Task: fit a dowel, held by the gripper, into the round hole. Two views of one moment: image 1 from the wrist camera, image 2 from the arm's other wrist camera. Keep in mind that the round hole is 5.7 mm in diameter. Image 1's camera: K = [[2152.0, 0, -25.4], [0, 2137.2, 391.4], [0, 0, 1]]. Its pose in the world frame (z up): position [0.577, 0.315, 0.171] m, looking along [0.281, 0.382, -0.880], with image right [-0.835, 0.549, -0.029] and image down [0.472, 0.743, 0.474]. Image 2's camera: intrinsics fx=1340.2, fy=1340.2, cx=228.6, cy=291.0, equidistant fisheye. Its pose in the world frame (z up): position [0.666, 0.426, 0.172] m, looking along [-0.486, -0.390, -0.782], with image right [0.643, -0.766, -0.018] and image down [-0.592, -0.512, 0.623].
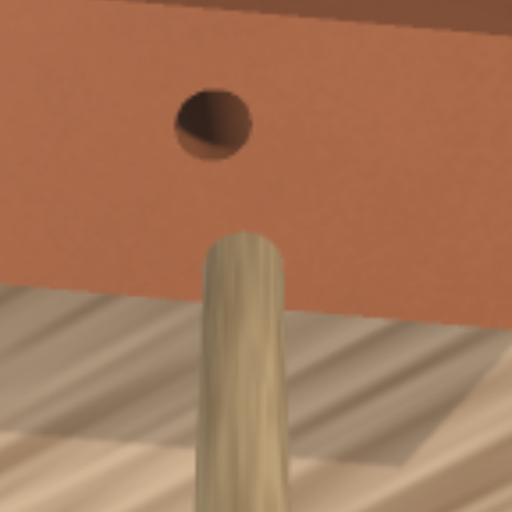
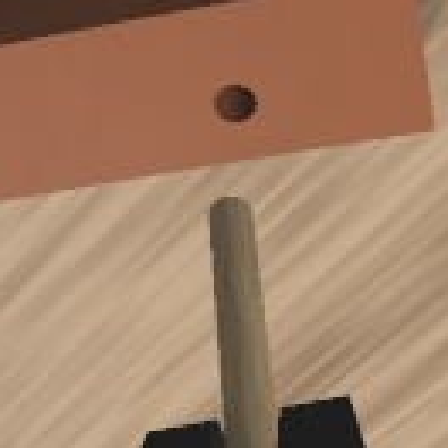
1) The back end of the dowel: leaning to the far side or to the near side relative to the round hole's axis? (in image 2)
Near side

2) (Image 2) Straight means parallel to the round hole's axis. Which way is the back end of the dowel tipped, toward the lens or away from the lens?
Toward the lens

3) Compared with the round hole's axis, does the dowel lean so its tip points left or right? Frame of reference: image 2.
Left

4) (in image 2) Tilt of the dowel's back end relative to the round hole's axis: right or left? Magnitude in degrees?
Right, 4°

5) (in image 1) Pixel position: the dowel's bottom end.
[243, 265]

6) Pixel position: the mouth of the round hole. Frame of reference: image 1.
[213, 125]

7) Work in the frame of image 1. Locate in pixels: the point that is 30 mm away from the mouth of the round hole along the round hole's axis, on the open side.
[246, 302]

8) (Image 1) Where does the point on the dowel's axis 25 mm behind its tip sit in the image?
[242, 472]

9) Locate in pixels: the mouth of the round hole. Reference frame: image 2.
[235, 103]

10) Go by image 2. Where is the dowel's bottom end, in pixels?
[230, 213]

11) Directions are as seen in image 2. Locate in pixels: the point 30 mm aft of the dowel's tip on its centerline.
[246, 379]

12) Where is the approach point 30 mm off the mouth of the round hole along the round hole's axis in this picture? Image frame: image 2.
[231, 240]

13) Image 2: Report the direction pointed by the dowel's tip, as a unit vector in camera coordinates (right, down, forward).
[-0.05, -0.58, 0.81]

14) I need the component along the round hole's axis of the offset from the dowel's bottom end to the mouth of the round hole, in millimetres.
24.6 mm

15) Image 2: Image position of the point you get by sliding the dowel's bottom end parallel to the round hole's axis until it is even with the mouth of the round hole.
[233, 104]

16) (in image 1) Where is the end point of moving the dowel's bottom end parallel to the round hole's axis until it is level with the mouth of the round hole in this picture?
[216, 125]

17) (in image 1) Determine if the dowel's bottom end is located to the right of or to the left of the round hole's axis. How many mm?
Right, 0.2 mm

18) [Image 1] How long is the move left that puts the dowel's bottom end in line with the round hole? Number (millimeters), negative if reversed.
+0.2
